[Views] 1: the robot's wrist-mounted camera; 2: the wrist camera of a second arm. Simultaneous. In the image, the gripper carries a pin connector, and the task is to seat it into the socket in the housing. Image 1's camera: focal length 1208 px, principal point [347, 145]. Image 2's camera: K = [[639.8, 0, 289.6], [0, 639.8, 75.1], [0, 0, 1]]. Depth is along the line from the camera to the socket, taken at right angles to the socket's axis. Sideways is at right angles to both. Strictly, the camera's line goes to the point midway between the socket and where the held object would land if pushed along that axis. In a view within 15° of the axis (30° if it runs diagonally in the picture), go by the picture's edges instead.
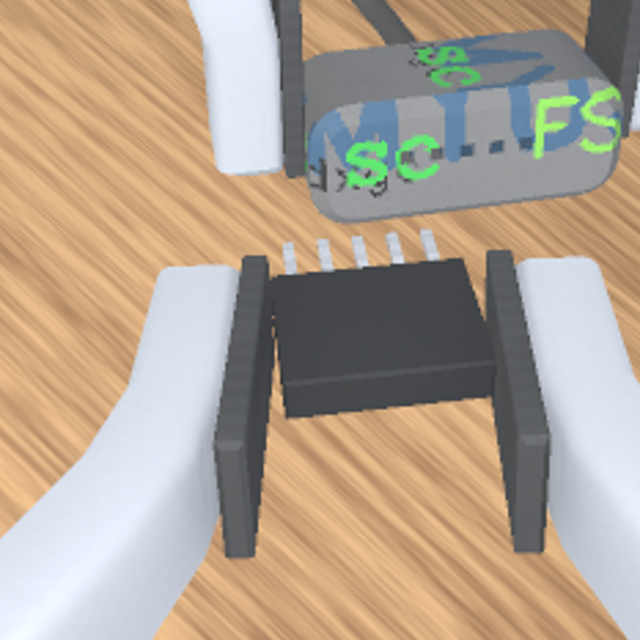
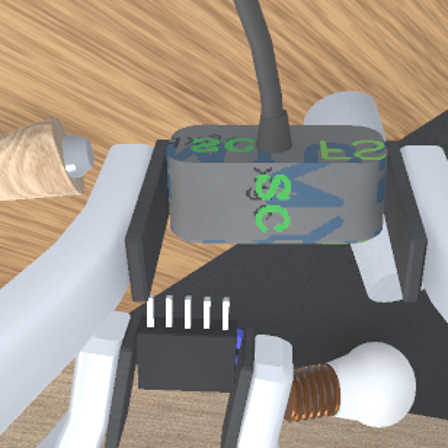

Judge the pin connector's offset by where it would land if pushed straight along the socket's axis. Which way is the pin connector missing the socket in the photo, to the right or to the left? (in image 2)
It's missing it to the left.
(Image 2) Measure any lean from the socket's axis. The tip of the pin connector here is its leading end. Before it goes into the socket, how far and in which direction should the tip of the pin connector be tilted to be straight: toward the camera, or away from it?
5° away from the camera
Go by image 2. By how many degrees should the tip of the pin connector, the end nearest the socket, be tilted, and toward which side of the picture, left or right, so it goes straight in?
3° to the left
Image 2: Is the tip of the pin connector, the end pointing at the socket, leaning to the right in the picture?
Yes
